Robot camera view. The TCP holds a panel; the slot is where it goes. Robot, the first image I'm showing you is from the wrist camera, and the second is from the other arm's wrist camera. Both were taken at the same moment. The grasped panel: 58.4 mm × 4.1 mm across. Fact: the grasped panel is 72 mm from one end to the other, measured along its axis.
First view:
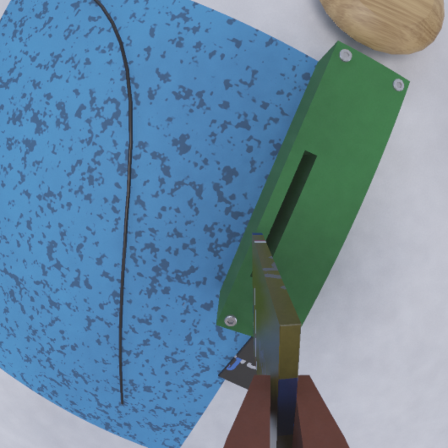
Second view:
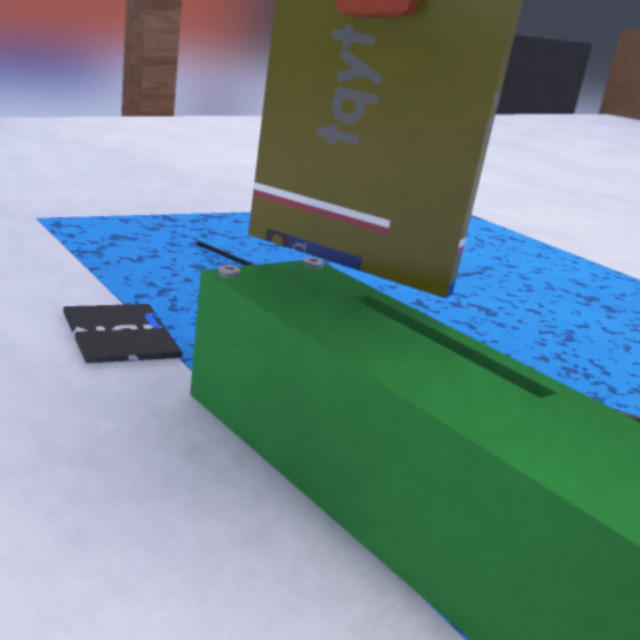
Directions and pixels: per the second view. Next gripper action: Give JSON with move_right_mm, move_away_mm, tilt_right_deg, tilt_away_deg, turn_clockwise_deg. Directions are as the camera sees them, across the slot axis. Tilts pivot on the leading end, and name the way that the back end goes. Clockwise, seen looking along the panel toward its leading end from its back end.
{"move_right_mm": 27.2, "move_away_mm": -22.9, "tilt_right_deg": -1, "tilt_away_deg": 2, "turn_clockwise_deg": 23}
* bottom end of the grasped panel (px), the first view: [257, 297]
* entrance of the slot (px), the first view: [282, 218]
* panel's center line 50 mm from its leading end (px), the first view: [273, 371]
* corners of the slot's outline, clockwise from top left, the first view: [304, 150], [317, 155], [261, 280], [249, 276]
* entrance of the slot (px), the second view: [443, 340]
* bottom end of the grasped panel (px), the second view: [344, 263]
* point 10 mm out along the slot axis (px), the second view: [452, 300]
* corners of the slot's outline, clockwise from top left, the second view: [351, 297], [368, 295], [558, 393], [540, 398]
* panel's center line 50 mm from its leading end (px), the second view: [379, 62]
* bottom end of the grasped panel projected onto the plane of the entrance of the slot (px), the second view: [340, 290]
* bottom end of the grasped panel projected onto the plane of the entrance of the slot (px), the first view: [256, 290]

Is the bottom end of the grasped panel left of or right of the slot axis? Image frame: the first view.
left

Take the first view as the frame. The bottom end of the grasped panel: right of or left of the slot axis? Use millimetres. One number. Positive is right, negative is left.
-19.8
